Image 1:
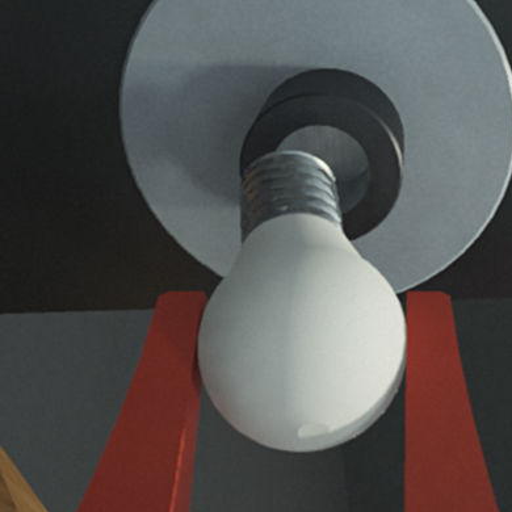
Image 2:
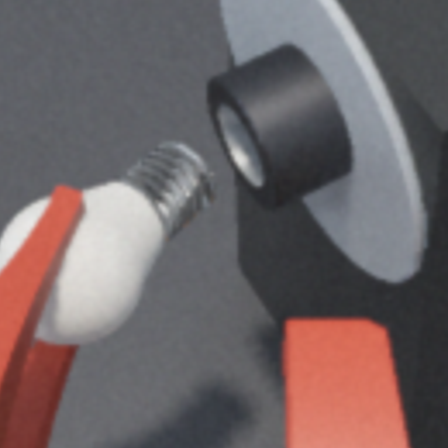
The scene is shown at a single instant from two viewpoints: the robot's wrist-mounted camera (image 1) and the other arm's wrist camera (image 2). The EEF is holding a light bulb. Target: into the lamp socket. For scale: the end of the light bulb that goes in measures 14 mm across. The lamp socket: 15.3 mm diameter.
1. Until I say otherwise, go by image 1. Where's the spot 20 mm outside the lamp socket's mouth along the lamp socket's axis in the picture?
(305, 226)

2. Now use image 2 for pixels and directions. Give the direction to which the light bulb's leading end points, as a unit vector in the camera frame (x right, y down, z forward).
[0.66, -0.53, 0.53]

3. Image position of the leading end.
(188, 172)

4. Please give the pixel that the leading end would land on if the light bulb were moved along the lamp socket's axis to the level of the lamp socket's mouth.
(235, 149)

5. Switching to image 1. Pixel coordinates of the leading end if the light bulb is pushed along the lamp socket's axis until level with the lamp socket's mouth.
(296, 161)

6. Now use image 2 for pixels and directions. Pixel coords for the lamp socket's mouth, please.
(240, 145)

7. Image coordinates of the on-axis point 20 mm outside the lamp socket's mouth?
(138, 195)

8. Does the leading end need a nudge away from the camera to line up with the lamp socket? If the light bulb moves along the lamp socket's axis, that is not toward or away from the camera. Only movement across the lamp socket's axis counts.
no

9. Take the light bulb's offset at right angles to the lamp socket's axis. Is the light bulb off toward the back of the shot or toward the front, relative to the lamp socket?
Toward the back

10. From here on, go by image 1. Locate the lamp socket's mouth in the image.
(321, 172)

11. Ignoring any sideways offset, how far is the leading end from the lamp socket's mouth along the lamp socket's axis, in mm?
9.5 mm

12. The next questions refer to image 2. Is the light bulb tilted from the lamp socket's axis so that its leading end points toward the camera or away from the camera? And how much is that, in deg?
away, 19°

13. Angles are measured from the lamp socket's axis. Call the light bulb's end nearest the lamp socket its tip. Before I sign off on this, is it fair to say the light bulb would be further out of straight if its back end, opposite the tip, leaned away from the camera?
No

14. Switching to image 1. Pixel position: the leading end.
(287, 184)

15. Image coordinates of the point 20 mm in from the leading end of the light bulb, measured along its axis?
(298, 286)

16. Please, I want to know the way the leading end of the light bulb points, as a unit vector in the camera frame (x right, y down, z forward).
[-0.18, -0.67, 0.72]

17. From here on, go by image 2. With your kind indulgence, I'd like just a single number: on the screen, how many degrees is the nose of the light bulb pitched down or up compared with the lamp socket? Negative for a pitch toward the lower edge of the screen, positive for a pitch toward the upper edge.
+12°

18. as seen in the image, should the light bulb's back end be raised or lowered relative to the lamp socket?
it should be raised.
